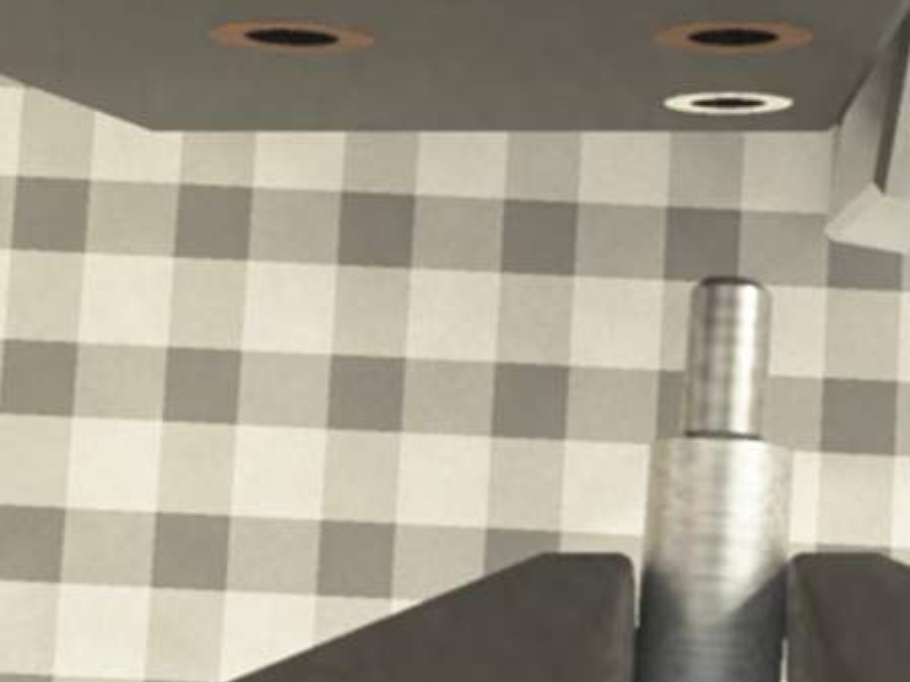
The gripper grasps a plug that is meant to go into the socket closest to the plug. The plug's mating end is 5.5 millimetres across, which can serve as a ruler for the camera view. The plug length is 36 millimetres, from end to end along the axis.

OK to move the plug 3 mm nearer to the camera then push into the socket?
Not yet. Tilt the plug's rear end 3.5° to the right and 10.7° further from the camera, pivoting on its tip. Then make that move, and slide it straight in.
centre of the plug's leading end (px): x=732, y=282
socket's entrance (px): x=733, y=37
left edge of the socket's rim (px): x=687, y=37
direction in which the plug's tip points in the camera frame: [0.06, -0.97, 0.25]
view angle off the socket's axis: 79.1°
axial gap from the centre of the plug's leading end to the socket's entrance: 16 mm
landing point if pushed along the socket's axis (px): x=731, y=44
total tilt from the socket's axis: 11.2°
